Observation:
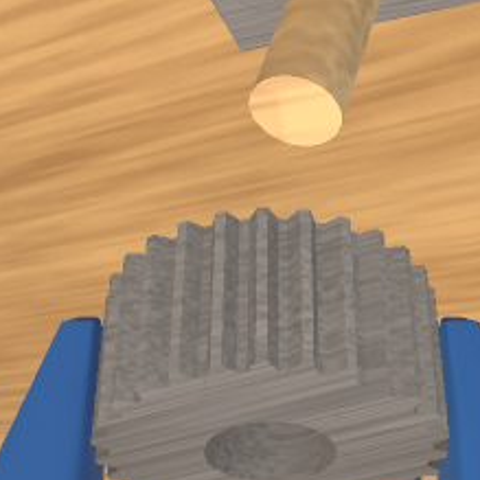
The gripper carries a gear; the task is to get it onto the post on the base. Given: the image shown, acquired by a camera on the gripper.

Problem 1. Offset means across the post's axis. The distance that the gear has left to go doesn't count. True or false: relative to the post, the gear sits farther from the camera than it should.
False

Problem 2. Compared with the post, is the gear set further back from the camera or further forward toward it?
Further forward

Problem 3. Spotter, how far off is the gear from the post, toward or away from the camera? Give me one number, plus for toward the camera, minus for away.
+5 mm

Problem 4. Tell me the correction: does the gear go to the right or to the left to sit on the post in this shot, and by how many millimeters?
To the left, 5 millimeters

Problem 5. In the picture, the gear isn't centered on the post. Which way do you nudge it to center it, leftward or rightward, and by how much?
Leftward, 5 mm

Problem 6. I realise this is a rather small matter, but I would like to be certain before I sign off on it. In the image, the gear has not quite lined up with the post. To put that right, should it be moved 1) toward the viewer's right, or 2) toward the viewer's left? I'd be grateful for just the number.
2

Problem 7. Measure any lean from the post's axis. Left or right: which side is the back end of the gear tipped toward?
Right

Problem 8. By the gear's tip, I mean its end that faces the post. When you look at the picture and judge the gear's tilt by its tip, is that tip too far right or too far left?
The tip is too far left.

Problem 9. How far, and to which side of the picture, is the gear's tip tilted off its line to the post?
14.8° to the left
